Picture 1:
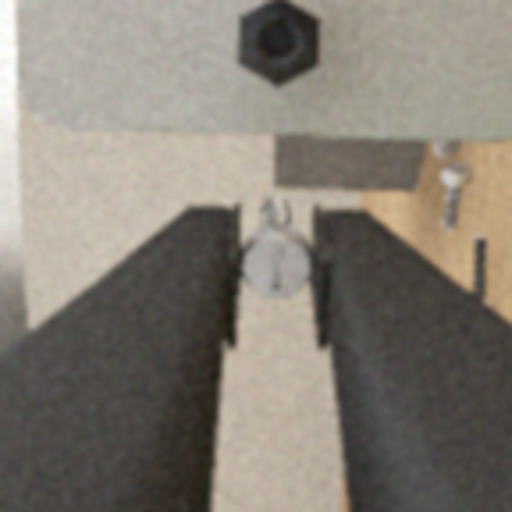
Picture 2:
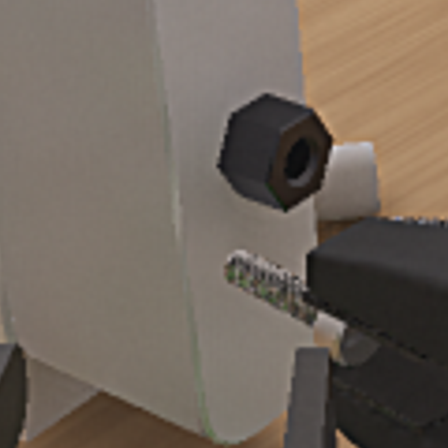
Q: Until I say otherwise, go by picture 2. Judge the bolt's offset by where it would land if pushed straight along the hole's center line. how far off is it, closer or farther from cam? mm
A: closer, 20.2 mm
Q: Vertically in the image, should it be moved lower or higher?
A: Higher
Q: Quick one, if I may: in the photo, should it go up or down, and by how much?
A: Up, 16.6 mm
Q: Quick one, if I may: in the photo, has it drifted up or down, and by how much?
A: Down, 16.6 mm
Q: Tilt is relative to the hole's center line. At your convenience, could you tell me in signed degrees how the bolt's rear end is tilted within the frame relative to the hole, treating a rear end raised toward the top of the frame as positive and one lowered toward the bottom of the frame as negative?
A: -5°
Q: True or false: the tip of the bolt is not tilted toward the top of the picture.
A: False
